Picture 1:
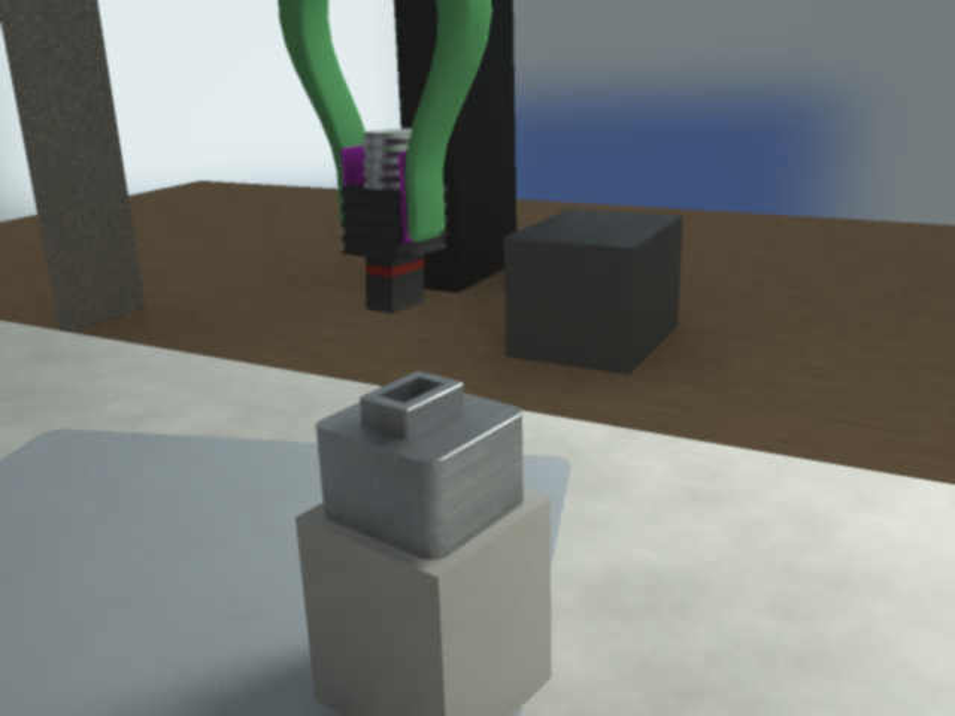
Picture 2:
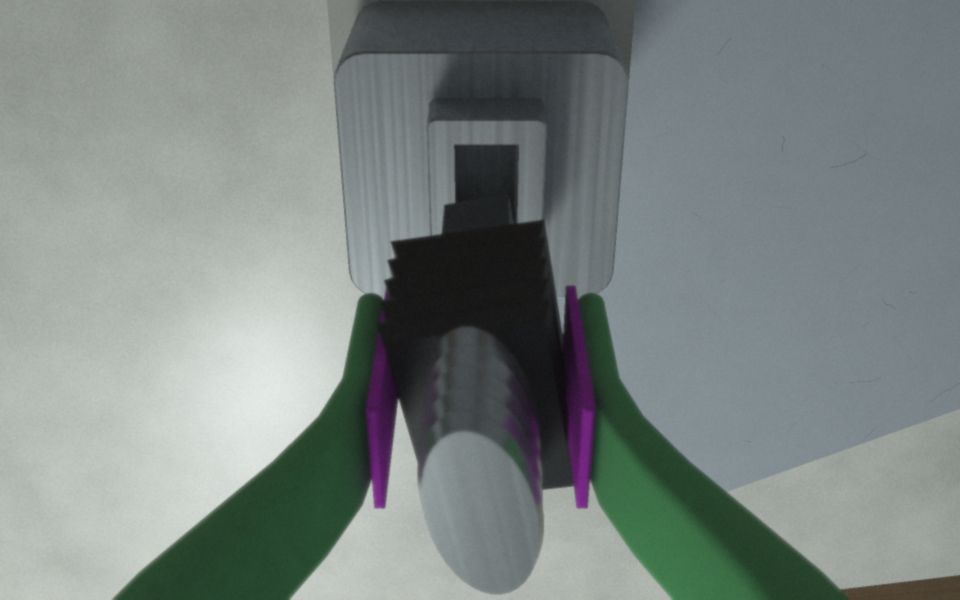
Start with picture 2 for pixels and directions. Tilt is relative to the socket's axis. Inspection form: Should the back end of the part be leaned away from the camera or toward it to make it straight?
The back end should be leaned 4° toward the camera.

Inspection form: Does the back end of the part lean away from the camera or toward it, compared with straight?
The back end leans 4° away from the camera.

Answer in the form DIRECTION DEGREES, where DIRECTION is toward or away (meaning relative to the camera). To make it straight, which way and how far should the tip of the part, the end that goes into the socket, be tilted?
away 4

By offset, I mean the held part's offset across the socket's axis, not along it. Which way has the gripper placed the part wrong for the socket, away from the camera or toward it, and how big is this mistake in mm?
Toward the camera, 5.4 mm.

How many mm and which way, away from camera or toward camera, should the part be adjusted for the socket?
5.4 mm away from the camera.

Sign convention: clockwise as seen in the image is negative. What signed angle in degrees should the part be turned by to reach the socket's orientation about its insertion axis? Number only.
-10

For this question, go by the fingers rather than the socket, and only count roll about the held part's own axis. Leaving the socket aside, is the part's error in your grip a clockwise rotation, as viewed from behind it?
No
